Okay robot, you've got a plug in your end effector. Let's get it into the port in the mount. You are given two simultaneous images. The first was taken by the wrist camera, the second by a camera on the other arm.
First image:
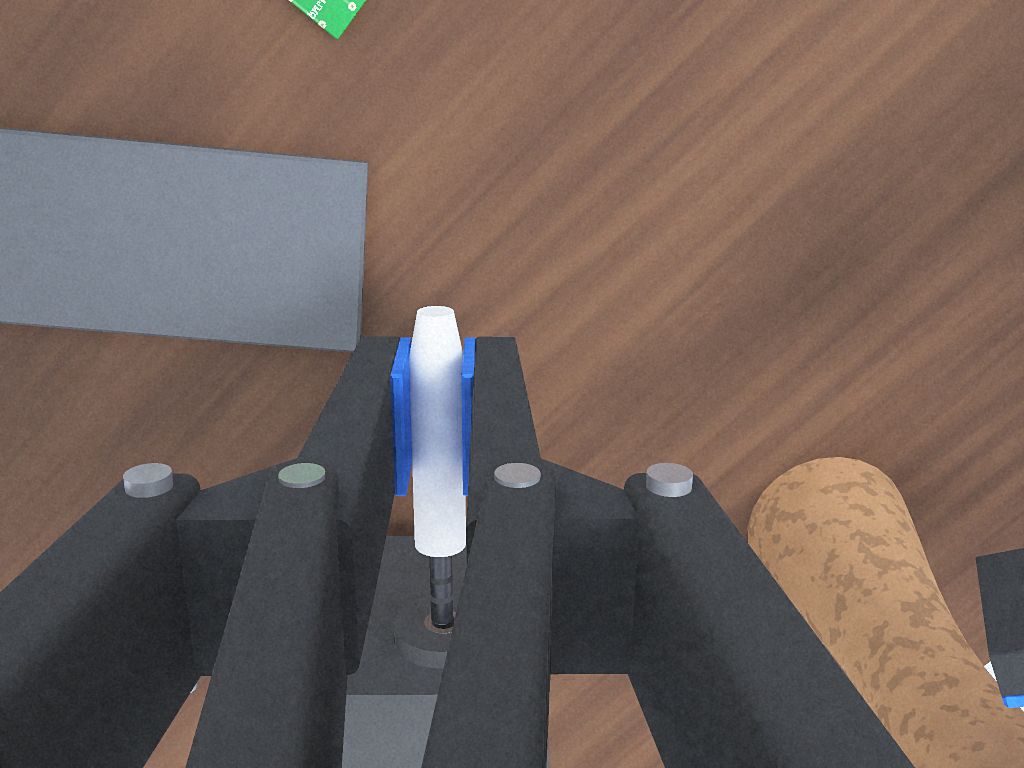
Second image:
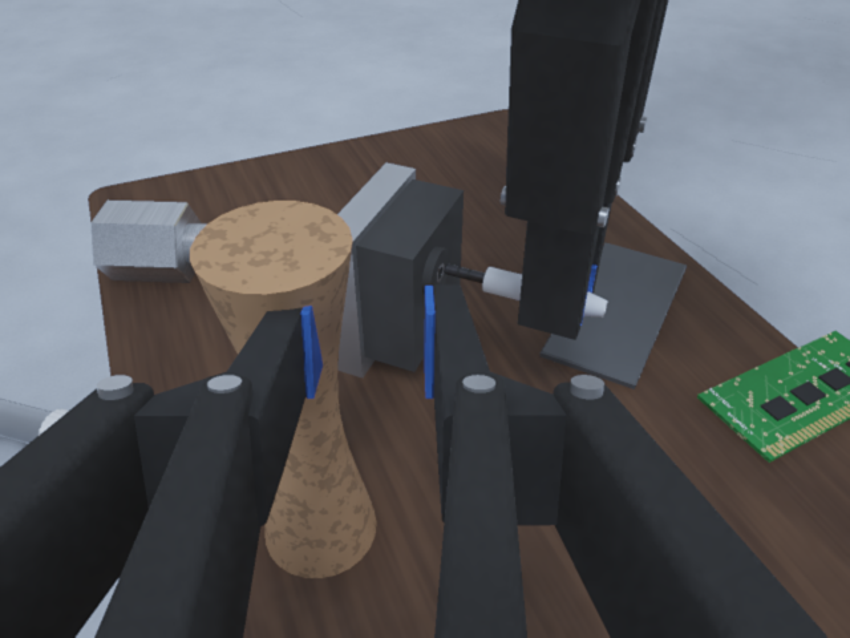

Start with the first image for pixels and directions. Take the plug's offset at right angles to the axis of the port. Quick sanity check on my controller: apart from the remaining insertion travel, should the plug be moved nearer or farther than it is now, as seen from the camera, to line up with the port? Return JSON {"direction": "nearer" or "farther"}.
{"direction": "farther"}
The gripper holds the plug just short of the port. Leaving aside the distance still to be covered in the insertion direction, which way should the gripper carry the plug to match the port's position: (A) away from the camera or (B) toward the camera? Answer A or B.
A
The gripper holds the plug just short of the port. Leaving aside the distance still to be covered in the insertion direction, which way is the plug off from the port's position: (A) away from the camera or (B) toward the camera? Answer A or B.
B
